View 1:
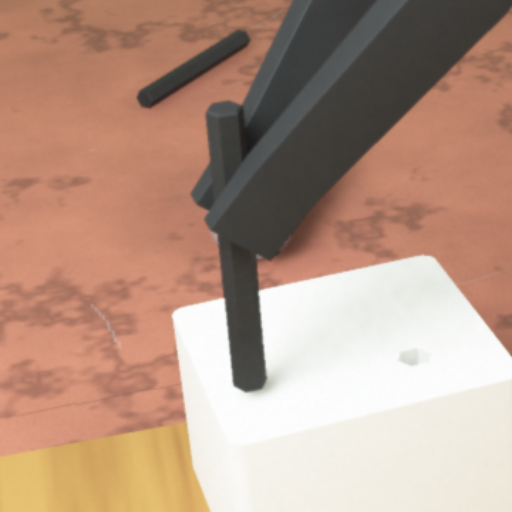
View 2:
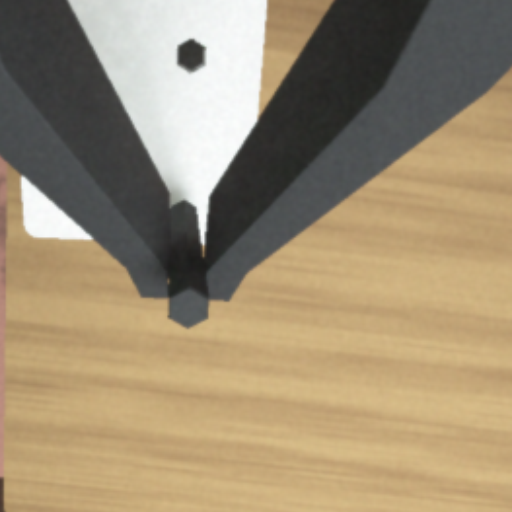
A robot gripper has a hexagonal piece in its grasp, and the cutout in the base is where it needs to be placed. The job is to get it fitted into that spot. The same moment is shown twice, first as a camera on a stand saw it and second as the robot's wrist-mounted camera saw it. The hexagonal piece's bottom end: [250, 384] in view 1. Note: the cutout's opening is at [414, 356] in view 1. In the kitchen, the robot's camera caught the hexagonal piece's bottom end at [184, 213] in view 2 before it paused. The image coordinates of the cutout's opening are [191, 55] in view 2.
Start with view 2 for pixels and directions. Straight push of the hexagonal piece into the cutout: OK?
No. Move the hexagonal piece 2.0 mm right and 41.3 mm toward the top of the picture. Then guide it straight in.
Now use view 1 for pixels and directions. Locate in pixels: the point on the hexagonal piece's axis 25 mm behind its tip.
[241, 294]
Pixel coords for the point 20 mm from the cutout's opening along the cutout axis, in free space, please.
[410, 285]
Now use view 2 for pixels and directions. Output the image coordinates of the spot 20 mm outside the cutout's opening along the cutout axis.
[191, 56]
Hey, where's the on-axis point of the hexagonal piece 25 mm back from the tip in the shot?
[185, 237]
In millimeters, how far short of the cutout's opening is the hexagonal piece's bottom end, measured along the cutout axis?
3.0 mm
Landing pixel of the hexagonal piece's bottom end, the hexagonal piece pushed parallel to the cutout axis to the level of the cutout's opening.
[184, 210]
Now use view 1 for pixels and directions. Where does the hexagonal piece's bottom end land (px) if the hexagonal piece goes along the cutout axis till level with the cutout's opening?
[251, 394]
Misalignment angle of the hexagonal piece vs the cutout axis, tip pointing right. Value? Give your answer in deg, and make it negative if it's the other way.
-1
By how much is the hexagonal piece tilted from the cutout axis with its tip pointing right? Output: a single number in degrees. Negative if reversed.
-1
